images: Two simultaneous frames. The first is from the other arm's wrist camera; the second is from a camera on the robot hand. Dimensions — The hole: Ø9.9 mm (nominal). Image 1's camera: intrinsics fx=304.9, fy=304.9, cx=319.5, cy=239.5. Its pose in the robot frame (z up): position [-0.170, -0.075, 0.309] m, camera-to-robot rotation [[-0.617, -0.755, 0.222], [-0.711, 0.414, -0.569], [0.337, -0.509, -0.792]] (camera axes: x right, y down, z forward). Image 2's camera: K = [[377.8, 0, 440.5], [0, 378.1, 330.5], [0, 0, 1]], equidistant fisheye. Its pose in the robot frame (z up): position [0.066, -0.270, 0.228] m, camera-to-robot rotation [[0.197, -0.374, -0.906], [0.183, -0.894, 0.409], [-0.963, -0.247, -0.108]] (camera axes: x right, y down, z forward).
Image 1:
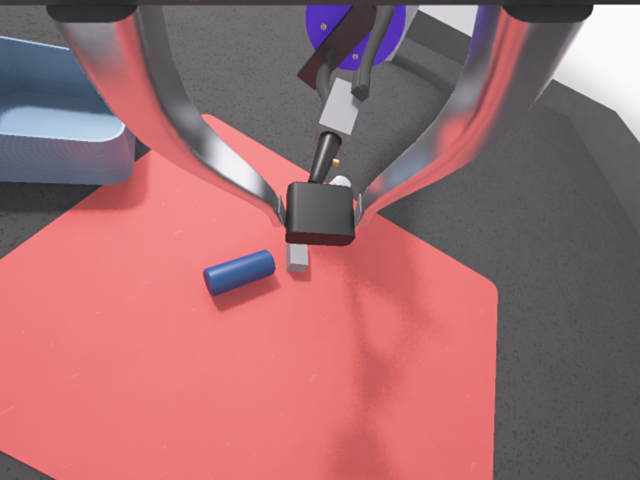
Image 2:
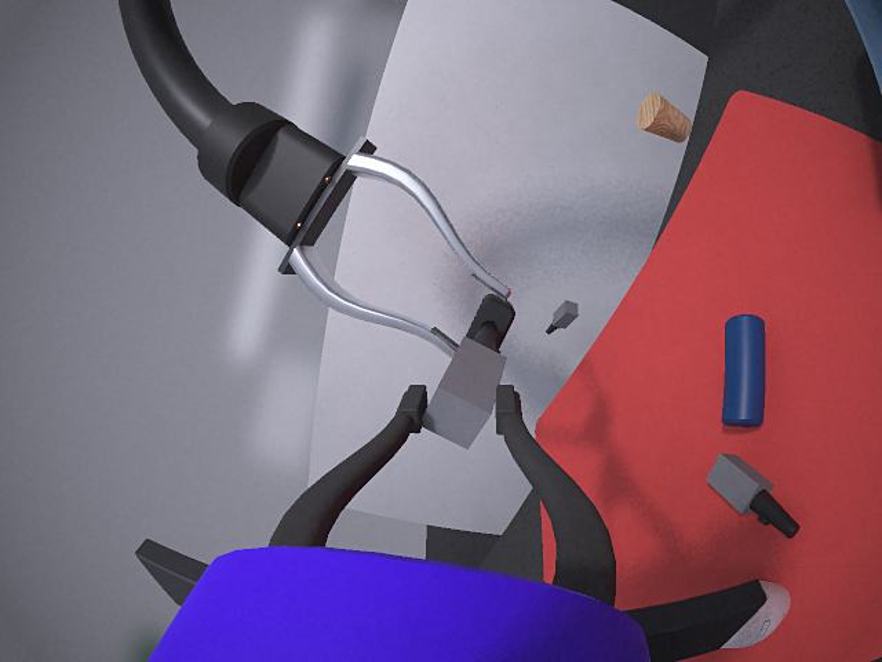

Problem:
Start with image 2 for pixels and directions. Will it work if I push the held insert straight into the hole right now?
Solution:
No. Swing the held insert's rear end 9° to the right and 16° toward the top of the picture, pivoting on its leading end. Then push it straight in.
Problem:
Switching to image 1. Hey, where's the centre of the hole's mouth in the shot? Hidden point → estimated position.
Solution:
[314, 190]
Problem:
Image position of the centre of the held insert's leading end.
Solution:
[314, 185]
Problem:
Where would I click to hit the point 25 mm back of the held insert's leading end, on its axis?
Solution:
[326, 152]
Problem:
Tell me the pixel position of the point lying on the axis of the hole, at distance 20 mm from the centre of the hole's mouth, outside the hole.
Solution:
[313, 160]
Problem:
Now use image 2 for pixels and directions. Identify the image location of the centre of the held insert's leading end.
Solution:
[489, 330]
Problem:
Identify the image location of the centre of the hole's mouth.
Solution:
[489, 329]
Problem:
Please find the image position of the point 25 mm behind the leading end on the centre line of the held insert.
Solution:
[480, 353]
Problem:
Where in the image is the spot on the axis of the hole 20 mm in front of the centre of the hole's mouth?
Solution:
[489, 336]
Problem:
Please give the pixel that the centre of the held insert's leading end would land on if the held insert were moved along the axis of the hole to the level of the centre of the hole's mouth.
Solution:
[489, 329]
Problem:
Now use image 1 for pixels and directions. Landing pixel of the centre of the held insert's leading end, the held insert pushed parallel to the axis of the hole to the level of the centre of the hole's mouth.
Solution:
[314, 190]
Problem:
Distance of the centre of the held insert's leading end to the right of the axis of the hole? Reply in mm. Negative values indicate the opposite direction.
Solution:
0.1
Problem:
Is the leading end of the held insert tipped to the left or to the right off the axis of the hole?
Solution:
left
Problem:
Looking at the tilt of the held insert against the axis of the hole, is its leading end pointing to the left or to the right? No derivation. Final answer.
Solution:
left
